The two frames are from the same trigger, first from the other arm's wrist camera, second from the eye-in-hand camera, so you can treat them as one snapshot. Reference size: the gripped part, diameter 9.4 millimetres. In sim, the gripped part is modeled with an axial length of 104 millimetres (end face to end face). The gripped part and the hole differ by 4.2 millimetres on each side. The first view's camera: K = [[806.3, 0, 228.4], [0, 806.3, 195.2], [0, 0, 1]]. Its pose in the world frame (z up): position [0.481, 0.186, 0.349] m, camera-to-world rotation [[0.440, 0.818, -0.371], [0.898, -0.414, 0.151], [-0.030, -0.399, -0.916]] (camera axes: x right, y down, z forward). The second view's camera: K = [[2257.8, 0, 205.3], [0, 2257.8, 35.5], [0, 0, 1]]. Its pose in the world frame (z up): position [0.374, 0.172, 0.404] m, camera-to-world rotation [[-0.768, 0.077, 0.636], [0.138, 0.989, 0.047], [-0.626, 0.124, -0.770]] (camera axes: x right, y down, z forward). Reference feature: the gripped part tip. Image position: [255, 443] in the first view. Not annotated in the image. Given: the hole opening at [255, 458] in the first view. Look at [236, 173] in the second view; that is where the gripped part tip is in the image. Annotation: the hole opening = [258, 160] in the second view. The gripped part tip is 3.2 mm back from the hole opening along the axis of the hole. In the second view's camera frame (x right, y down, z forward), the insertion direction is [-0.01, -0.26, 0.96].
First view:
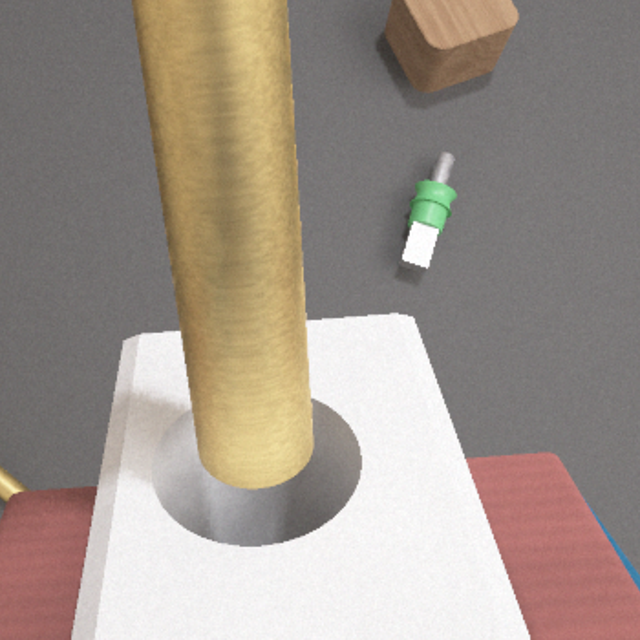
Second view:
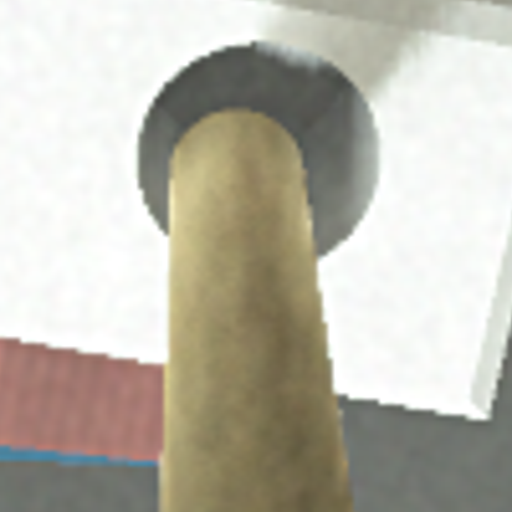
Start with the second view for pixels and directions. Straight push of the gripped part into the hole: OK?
Yes. It's lined up and straight, so guide it straight in.
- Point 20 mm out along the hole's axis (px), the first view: [235, 257]
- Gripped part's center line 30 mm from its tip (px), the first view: [219, 95]
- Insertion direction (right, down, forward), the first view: [0.09, 0.89, 0.45]
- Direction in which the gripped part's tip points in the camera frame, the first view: [0.09, 0.89, 0.45]
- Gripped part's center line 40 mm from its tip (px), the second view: [251, 412]
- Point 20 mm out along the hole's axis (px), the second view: [268, 260]
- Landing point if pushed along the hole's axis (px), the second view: [235, 158]
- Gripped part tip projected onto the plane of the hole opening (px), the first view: [258, 472]
